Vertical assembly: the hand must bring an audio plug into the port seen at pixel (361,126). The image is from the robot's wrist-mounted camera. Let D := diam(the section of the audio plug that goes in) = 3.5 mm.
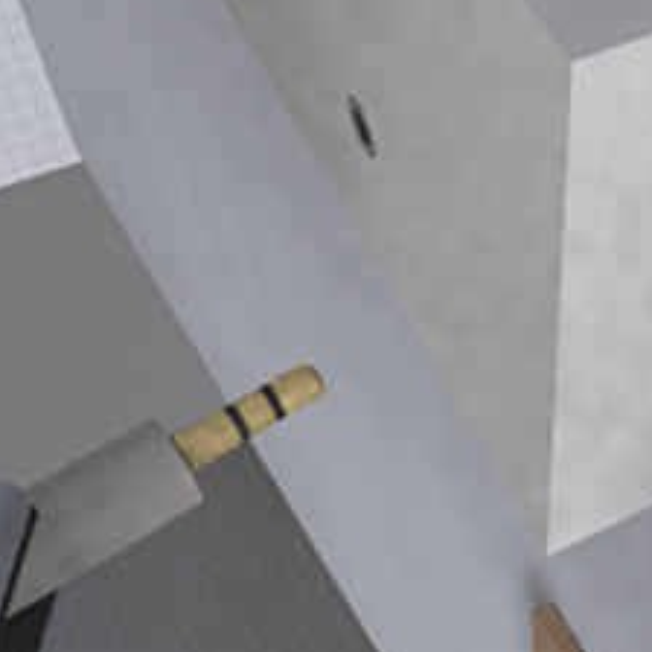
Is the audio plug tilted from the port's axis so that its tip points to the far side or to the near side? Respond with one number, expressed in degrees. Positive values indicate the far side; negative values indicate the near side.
+3.3
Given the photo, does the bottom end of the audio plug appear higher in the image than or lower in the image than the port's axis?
Lower
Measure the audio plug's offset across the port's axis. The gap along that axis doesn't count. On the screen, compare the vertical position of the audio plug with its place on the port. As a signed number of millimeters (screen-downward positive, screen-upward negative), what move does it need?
-21.1 mm
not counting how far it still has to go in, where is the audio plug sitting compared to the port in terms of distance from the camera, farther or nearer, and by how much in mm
nearer, 14.7 mm
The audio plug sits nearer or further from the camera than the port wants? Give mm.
Nearer, 14.7 mm.
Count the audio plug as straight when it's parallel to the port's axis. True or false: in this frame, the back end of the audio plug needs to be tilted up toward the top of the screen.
True
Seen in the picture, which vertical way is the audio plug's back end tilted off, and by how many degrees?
Down, 7.7°
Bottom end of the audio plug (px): [317, 376]
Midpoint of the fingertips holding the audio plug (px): [18, 535]
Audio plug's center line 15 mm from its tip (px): [166, 463]
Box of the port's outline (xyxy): [353, 107, 369, 145]
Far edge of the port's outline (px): [357, 129]
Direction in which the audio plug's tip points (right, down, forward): [0.78, -0.47, 0.40]
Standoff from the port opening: 15.5 mm
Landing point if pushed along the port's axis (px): [471, 313]
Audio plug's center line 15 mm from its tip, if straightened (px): [155, 442]
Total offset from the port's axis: 25.7 mm
